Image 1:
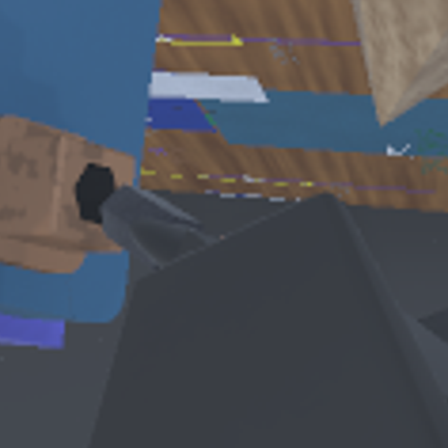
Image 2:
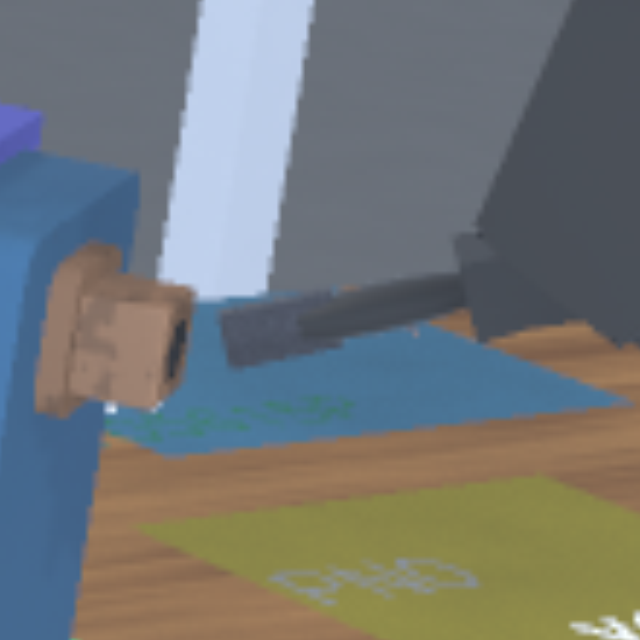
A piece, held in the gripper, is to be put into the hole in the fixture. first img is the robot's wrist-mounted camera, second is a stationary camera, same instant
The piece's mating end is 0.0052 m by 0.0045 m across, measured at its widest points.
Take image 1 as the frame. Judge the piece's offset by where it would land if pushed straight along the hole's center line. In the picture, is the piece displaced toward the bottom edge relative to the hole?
Yes

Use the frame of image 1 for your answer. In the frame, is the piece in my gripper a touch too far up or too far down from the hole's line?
down

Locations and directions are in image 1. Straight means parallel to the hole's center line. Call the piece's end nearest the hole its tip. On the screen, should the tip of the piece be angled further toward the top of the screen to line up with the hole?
No

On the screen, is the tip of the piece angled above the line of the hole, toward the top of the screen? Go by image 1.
Yes

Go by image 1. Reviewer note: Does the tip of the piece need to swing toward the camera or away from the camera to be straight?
The tip needs to swing 20° toward the camera.

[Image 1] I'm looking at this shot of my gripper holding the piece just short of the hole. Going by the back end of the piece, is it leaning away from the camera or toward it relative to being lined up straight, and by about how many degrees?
Toward the camera, 20°

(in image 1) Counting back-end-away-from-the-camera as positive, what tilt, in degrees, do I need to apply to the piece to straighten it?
20 degrees
